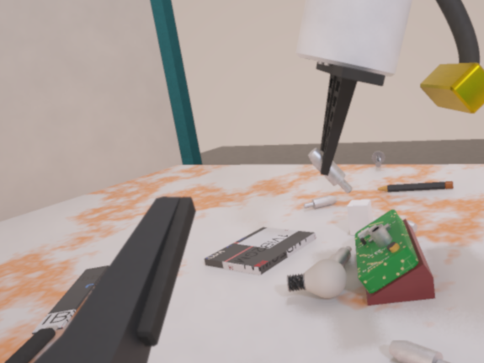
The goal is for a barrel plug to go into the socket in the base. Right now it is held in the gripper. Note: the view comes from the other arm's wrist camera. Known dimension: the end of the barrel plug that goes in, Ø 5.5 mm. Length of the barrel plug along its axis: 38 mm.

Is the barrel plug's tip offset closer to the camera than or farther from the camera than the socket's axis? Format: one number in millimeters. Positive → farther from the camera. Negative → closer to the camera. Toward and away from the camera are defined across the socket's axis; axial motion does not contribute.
0.0
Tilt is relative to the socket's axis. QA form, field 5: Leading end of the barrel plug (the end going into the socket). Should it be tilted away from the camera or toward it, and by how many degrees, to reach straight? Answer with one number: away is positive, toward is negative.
-5°
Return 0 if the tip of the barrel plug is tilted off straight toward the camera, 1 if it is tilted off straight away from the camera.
1
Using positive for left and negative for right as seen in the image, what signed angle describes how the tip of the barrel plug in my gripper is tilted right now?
-8°
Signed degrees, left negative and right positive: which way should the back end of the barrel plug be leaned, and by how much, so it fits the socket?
+8°
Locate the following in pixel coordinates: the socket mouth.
[375, 229]
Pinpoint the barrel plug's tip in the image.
[350, 191]
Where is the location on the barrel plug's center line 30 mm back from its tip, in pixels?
[320, 160]
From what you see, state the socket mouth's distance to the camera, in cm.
34.0 cm
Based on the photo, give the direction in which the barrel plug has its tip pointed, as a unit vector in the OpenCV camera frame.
[0.67, 0.69, 0.26]
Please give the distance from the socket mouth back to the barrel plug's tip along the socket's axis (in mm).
32.4 mm
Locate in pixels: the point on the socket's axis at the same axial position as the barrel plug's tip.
[348, 191]
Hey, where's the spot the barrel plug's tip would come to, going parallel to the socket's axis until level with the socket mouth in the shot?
[376, 228]
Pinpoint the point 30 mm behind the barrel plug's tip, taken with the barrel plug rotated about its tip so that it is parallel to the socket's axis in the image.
[324, 155]
